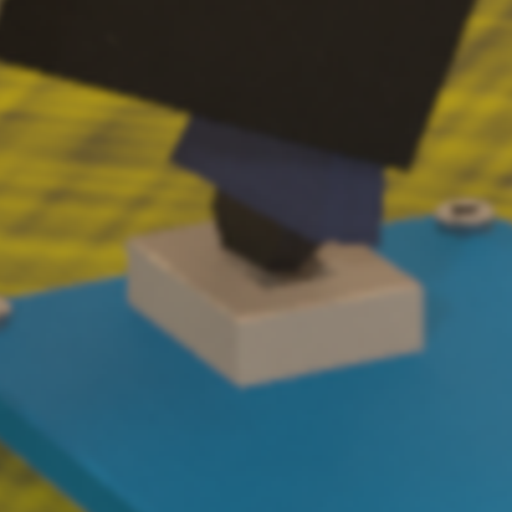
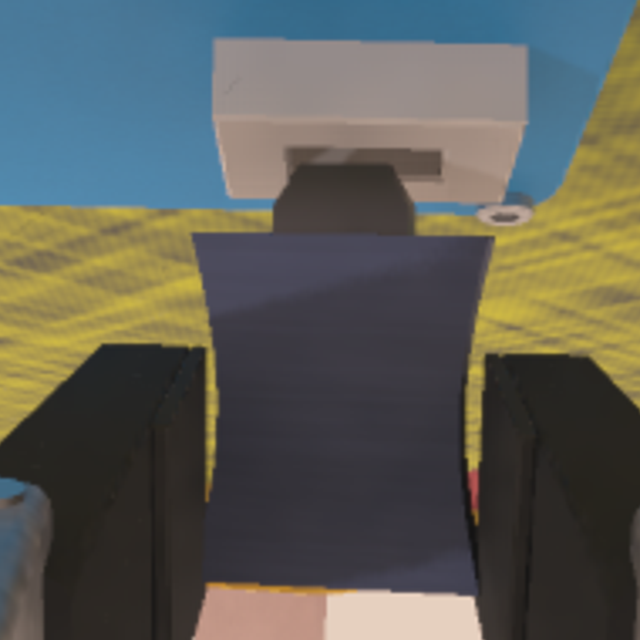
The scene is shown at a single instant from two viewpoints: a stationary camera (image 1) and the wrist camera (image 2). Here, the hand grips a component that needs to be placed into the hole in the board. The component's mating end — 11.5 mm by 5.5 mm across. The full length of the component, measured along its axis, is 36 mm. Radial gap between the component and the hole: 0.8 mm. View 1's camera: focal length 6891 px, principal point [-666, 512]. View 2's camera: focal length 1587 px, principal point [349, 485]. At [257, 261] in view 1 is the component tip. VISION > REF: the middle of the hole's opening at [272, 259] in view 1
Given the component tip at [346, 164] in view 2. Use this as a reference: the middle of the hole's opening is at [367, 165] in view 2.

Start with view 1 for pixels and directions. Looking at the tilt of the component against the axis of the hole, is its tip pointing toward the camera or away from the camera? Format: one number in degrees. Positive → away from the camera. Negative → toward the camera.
-8
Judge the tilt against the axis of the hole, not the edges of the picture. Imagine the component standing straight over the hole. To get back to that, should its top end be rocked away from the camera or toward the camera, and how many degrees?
Toward the camera, 8 degrees.
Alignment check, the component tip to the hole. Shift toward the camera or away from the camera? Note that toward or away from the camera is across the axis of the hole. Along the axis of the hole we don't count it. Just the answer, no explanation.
Away
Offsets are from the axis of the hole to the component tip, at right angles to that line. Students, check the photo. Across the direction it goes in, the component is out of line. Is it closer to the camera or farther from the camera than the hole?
Closer
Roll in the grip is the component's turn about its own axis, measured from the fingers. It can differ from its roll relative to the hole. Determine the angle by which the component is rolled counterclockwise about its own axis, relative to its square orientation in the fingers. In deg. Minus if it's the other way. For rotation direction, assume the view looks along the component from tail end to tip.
9
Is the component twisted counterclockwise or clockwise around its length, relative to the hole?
Counterclockwise
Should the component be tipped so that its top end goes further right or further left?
left
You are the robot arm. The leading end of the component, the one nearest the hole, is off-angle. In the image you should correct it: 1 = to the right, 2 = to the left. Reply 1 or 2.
1
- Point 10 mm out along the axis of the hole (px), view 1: [269, 162]
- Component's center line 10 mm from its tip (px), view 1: [283, 163]
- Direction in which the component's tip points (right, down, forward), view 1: [-0.22, 0.94, 0.28]
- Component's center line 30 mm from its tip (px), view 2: [341, 512]
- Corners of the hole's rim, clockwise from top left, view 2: [290, 148], [445, 151], [440, 180], [292, 177]
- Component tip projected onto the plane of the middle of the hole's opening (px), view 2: [346, 154]
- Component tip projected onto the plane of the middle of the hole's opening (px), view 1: [257, 269]
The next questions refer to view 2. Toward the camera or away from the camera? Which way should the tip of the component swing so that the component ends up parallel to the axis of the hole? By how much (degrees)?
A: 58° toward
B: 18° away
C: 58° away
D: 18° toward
B
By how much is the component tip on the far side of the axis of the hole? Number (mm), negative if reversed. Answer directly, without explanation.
-2
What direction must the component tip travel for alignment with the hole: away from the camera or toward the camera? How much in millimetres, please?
Away, 2 mm
